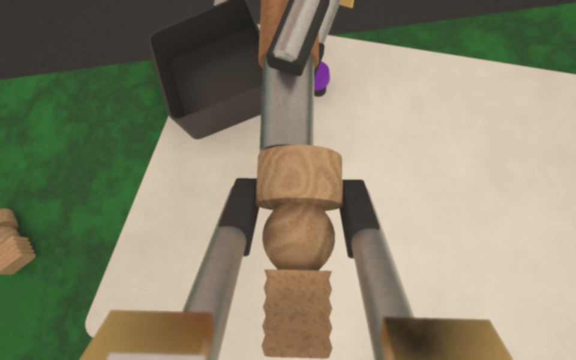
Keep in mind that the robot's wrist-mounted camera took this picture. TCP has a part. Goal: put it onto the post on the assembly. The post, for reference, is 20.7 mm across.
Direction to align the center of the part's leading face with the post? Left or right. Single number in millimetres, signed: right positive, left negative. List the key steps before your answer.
Leading end at [299, 158], post at [286, 153]
Gap along the axis ≈ 2.4 mm
Pushed straight on, it lands at [299, 152]
Its miss has a component of 13.3 px right
Scale that way ≈ 2.65 px/mm
Offset = 13.3 / 2.65 = 5.0 mm
=> -5.0
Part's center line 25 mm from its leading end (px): [298, 225]
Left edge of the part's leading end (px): [258, 157]
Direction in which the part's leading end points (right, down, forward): [0.02, -0.97, 0.24]
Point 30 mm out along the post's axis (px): [284, 232]
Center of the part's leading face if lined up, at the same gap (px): [286, 159]
